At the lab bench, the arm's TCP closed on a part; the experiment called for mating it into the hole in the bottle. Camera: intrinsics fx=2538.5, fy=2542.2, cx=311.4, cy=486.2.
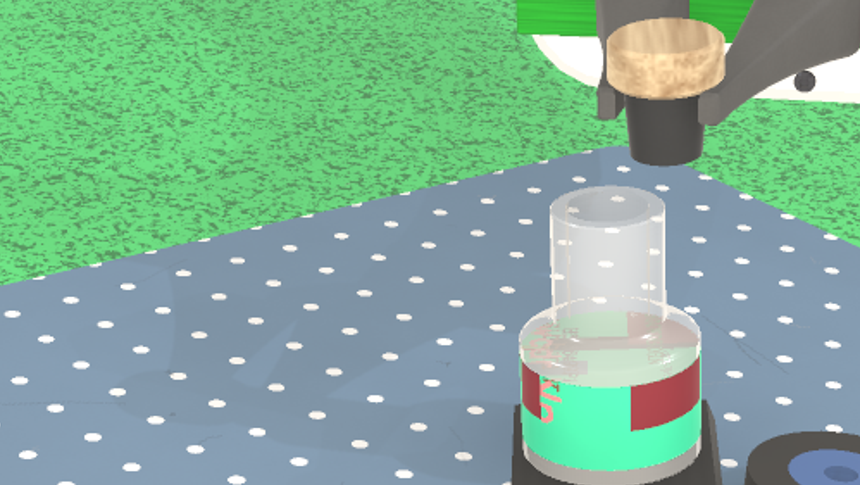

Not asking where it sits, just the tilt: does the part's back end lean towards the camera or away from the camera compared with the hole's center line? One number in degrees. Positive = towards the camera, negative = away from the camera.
1

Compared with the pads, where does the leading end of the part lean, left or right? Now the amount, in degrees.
0°

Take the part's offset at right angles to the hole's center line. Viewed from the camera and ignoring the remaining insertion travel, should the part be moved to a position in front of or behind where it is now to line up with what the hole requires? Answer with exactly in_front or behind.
in_front

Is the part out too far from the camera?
Yes

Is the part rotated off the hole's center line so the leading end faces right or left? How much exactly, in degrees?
0°

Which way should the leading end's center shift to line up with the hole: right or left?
left

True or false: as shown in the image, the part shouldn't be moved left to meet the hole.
False
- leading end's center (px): (666, 152)
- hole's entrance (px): (607, 206)
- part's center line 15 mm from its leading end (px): (665, 84)
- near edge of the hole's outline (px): (606, 222)
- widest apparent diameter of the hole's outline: 83 px
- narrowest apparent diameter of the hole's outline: 31 px
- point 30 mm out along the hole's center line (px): (604, 70)
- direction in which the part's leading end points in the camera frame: [0.08, 0.87, 0.48]
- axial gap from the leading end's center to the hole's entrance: 10.2 mm
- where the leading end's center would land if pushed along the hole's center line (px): (666, 197)
